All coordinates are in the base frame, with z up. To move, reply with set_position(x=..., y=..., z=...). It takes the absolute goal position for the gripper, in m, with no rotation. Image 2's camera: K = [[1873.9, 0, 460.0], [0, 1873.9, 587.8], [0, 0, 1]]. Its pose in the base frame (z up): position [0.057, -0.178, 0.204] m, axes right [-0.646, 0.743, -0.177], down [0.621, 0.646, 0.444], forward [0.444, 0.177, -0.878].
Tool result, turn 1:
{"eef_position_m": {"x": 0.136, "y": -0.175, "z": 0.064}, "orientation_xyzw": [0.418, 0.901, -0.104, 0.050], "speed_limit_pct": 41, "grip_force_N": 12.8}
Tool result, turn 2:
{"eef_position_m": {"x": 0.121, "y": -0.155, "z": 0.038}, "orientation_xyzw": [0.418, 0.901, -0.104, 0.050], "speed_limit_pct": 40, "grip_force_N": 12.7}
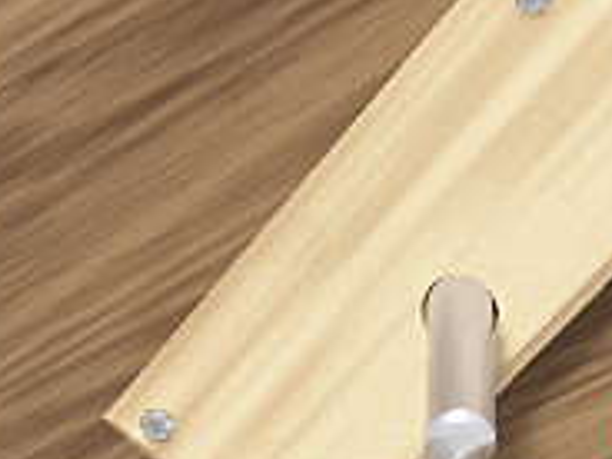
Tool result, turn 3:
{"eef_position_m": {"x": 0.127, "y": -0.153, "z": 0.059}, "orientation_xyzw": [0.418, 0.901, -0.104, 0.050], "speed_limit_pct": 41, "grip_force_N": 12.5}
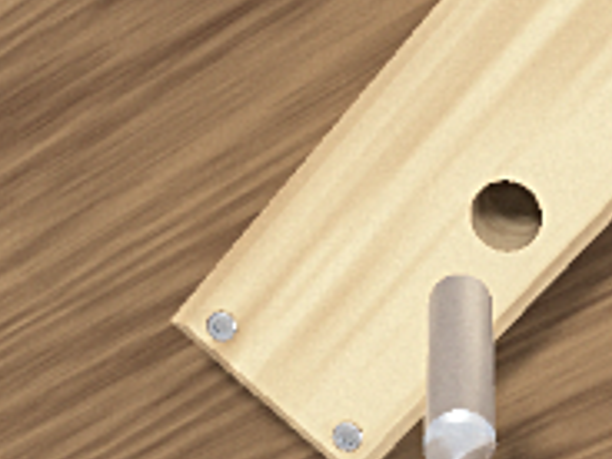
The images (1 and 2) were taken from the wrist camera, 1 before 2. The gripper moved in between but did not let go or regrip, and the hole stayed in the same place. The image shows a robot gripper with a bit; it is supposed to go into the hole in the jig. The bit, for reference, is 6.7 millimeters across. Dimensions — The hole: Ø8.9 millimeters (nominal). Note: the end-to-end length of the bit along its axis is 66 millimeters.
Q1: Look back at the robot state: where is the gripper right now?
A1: {"x": 0.127, "y": -0.153, "z": 0.059}

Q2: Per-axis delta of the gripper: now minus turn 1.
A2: {"x": -0.009, "y": 0.022, "z": -0.005}
